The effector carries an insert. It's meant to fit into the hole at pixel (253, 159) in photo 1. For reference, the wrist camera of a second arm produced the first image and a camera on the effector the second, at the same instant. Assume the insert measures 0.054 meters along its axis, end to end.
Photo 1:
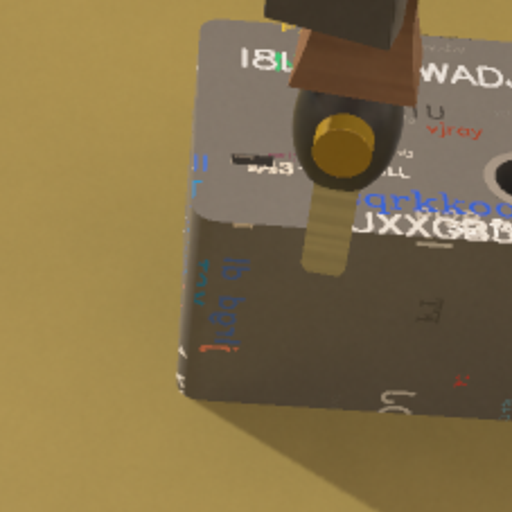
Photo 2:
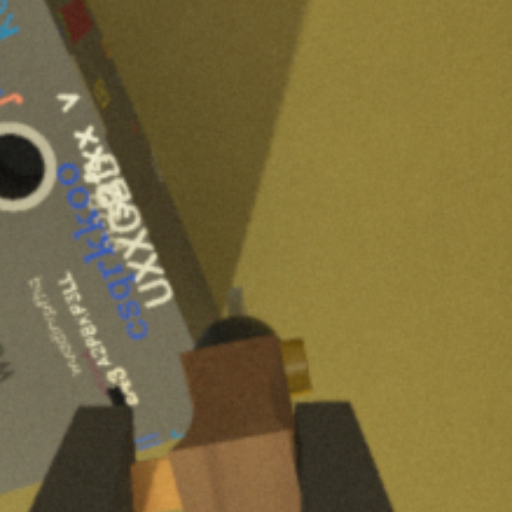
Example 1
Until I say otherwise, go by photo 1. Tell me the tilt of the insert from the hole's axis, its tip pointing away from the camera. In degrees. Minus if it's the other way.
0
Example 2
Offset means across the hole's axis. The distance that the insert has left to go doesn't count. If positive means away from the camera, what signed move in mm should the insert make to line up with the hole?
+21.1 mm
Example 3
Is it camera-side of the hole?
Yes.
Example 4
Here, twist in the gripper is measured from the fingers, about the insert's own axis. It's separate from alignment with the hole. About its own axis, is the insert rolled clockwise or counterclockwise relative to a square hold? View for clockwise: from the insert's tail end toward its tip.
counterclockwise
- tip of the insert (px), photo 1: [322, 270]
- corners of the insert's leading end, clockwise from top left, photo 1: [307, 263], [339, 269], [337, 276], [305, 270]
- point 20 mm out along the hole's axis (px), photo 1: [267, 38]
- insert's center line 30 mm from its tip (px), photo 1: [355, 78]
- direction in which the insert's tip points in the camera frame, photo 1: [-0.08, 0.70, 0.71]
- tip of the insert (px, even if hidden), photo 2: [238, 302]
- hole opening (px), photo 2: [120, 404]
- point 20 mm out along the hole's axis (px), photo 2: [106, 471]
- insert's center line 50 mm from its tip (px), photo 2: [242, 484]
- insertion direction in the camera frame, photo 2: [0.11, -0.42, 0.90]
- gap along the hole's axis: 0.2 mm
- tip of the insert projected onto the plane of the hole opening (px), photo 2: [238, 302]
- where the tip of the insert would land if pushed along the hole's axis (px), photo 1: [322, 270]
